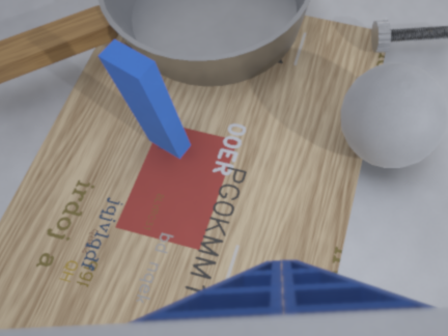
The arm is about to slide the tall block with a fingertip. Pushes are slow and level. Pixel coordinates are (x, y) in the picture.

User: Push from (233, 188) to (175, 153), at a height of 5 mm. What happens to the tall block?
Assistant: It slides, and turns clockwise by about 20° (seen from above).
